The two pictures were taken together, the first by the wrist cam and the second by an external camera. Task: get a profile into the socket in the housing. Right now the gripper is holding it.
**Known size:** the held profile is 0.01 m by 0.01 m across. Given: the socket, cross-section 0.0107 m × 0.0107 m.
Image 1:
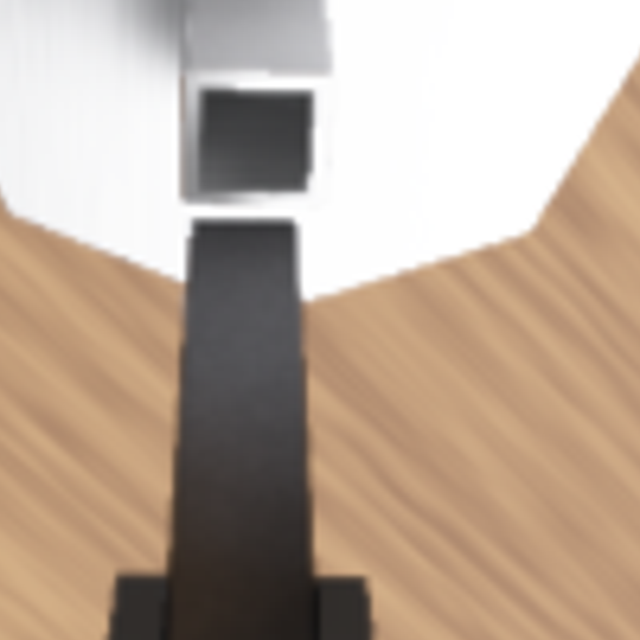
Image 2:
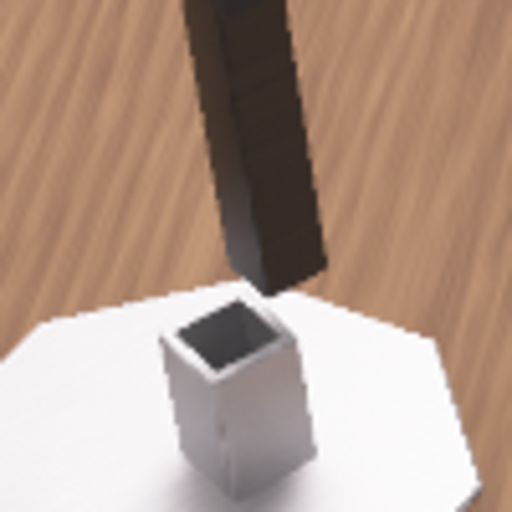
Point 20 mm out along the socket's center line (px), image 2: [207, 222]
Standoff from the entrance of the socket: 7.8 mm
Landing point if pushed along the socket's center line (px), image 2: [285, 309]
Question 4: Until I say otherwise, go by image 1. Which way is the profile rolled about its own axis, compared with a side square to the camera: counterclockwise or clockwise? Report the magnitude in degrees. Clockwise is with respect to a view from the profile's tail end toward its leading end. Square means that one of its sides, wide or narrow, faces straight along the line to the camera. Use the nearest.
0.4 degrees clockwise
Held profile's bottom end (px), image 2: [278, 265]
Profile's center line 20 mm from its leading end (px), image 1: [242, 387]
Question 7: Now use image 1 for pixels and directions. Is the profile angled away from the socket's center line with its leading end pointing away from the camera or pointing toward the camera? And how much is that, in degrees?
0.0 degrees
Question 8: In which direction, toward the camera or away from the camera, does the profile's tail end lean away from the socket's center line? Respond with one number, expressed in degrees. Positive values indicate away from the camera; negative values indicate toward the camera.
0.0
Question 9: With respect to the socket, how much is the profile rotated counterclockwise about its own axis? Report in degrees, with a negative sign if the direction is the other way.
+1.4
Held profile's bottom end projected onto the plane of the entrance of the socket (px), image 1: [243, 223]
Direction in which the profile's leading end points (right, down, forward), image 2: [0.01, 0.75, 0.66]
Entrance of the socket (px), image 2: [227, 334]
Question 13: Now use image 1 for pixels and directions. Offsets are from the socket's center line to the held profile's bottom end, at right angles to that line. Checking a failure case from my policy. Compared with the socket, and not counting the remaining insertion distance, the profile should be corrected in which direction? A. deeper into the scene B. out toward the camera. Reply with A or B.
B
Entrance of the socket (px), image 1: [256, 141]
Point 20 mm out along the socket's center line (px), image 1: [256, 248]
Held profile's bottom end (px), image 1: [243, 265]
